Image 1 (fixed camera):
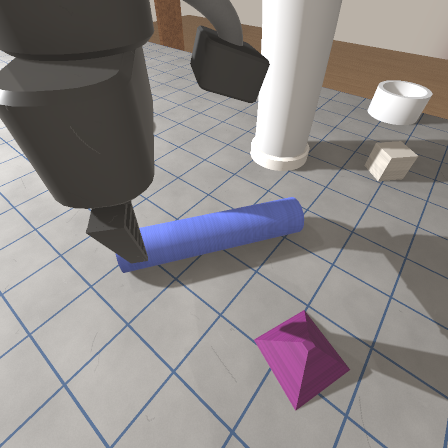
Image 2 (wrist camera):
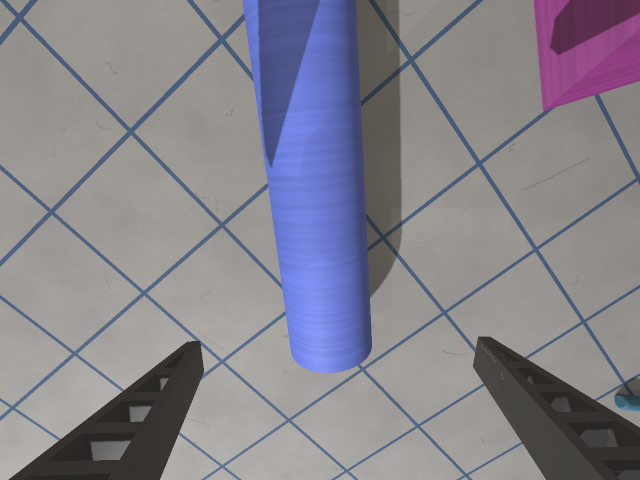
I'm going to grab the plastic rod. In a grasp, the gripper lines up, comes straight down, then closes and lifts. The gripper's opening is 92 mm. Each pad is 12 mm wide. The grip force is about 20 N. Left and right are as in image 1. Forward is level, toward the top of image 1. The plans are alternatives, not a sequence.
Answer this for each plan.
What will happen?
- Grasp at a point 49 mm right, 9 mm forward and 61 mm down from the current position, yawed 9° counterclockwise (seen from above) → It's held firmly, and lifts cleanly.
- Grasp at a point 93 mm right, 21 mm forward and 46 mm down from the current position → It's held firmly, and lifts cleanly.
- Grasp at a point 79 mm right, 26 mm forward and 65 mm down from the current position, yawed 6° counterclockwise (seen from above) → It's held firmly, and lifts cleanly.
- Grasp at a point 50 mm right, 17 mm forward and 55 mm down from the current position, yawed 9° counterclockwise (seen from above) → It's held firmly, and lifts cleanly.
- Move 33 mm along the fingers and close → It slips out of the fingers as they lift.
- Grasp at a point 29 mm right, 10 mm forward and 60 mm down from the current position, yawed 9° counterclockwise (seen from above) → It's held firmly, and lifts cleanly.
